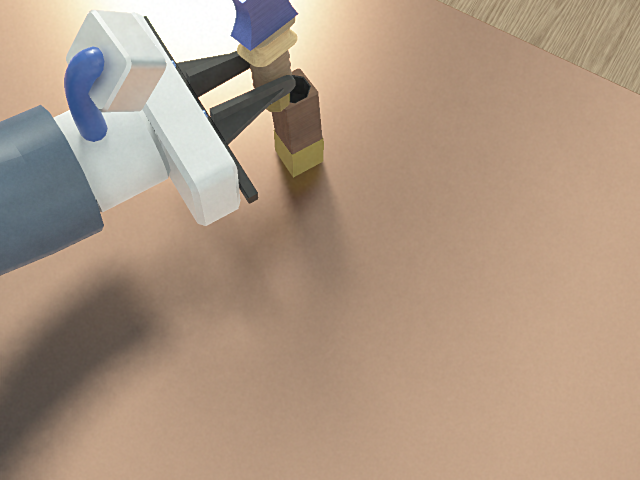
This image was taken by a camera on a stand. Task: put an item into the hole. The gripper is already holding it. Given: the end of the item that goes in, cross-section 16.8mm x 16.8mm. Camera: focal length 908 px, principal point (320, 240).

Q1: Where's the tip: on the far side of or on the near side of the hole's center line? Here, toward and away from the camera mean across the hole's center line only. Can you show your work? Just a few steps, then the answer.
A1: Tip at (275, 101), hole at (292, 88)
Gap along the axis ≈ 7.8 mm
Pushed straight in, it lands at (276, 109)
Its miss has a component of 18.6 px to the near side
Scale that way ≈ 1.35 px/mm
Offset = 18.6 / 1.35 = 13.8 mm
Answer: Near side
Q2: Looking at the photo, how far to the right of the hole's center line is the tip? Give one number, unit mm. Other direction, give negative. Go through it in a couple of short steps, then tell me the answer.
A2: Tip at (275, 101), hole at (292, 88)
Gap along the axis ≈ 7.8 mm
Pushed straight in, it lands at (276, 109)
Its miss has a component of 18.7 px left
Scale that way ≈ 1.69 px/mm
Offset = 18.7 / 1.69 = 11.1 mm
Answer: -11.1
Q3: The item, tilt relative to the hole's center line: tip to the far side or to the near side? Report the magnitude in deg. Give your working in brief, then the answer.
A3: If it were straight, the item would be seen about 38° from end-on
It's seen about 40° from end-on
Its rear end leans 40 - 38 = 2° to the far side, so its tip points to the near side
Answer: Near side, 2 degrees
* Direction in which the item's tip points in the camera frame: [0.05, 0.51, 0.86]
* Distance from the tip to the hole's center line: 17.7 mm
